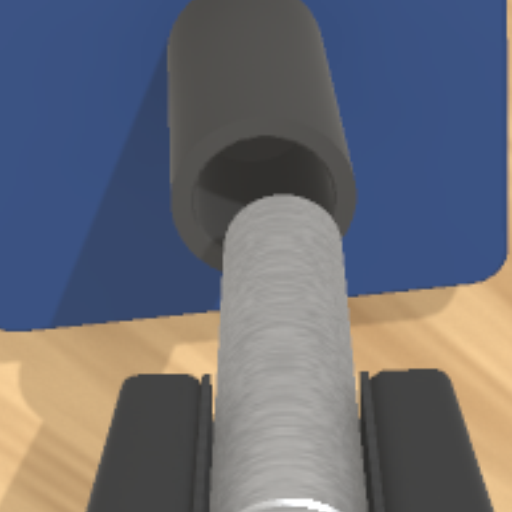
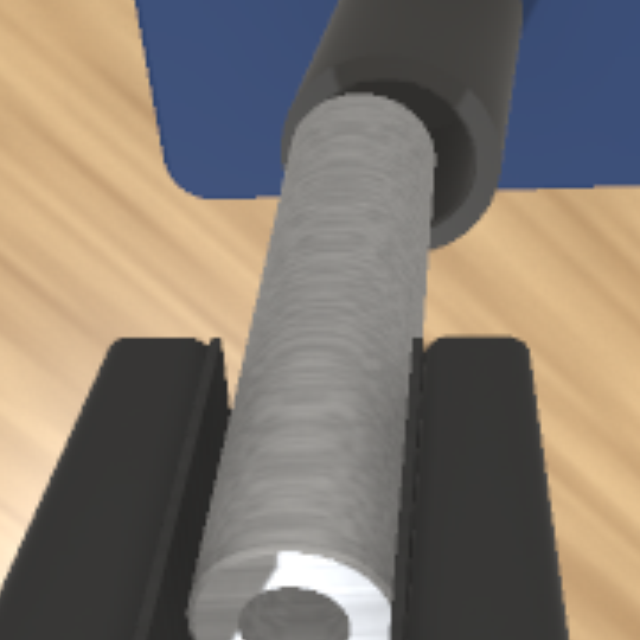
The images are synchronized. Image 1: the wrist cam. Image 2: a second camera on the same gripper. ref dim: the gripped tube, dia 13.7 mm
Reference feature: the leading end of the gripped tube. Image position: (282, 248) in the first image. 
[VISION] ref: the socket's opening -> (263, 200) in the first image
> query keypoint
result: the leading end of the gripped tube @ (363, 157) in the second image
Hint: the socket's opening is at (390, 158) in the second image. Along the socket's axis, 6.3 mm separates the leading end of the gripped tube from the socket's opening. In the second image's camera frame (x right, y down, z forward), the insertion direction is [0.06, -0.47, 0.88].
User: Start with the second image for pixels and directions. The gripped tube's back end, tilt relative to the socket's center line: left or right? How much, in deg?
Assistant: 5° right

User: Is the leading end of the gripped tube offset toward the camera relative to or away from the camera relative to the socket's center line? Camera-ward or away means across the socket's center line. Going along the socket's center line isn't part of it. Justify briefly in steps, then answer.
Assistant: The second image: tip at (363, 157), socket at (390, 158)
The first image: tip at (282, 248), socket at (263, 200)
Let g be the gap along the axis, d the offset away from the second image's camera, and s the offset to the right in the second image
s ≈ -2.6 mm
In the second image it looks 0.7 mm out along the axis: 0.44 g + 0.9 d + 0.02 s = 0.7
In the first image it looks 5.8 mm out along the axis: 0.49 g - 0.8 d - 0.34 s = 5.8
Solving: g = 6.3 mm, d = -2.3 mm
Final answer: toward

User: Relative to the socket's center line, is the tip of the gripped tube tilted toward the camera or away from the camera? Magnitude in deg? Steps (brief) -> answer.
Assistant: If it were straight, the gripped tube would be seen about 26° from end-on
It's seen about 30° from end-on
Its back end leans 30 - 26 = 4° away from the camera, so its tip points toward the camera
Final answer: 4° toward
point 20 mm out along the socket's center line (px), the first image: (275, 291)
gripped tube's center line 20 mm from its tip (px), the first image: (284, 333)
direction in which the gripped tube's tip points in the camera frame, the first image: [0.01, -0.45, 0.89]
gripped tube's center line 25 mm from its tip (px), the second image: (340, 310)
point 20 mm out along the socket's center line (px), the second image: (362, 254)
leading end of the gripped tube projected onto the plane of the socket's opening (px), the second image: (371, 130)
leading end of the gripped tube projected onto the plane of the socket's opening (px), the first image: (279, 221)
